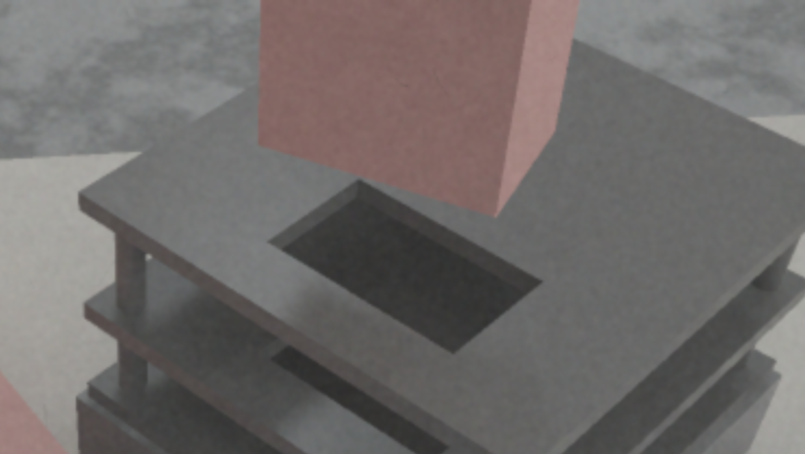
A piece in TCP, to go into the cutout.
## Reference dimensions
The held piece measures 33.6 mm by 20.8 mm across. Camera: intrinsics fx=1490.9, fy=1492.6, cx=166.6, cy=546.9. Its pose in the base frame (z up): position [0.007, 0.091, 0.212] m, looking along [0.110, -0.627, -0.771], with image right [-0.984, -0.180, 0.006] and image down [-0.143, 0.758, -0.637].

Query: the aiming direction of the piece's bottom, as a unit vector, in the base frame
[-0.04, 0.01, -1.00]

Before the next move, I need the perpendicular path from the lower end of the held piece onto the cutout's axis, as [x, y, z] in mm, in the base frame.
[-2.3, -0.4, 0.0]

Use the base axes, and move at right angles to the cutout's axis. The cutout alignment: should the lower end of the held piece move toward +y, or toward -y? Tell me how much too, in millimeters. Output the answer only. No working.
-y, 0.4 mm

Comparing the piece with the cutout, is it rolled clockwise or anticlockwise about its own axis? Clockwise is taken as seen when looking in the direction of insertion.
anticlockwise

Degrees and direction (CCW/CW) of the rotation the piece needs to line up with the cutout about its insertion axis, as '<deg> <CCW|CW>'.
14 CW

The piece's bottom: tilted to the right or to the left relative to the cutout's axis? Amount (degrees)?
right, 2°

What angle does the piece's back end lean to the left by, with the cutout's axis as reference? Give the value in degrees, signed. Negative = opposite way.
2

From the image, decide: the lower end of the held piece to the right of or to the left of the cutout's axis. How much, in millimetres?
left, 2.3 mm

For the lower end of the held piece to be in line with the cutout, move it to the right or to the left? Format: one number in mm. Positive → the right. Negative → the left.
2.3

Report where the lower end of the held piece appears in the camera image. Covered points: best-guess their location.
[406, 138]

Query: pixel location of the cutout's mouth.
[403, 261]

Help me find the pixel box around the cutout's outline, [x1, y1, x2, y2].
[266, 178, 543, 354]

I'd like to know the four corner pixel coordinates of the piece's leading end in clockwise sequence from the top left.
[326, 68], [554, 131], [495, 217], [258, 145]

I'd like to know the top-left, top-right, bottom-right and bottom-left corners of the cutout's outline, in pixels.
[266, 241], [358, 178], [543, 281], [453, 354]

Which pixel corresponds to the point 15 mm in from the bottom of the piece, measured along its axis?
[416, 35]

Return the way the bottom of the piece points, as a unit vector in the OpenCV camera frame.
[0.03, 0.65, 0.76]

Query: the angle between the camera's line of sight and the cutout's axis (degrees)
51°

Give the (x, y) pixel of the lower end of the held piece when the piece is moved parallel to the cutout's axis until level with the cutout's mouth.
[387, 261]

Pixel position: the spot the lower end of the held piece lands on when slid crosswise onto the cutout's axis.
[423, 138]

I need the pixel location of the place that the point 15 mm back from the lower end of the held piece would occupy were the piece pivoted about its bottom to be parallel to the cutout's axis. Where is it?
[421, 36]
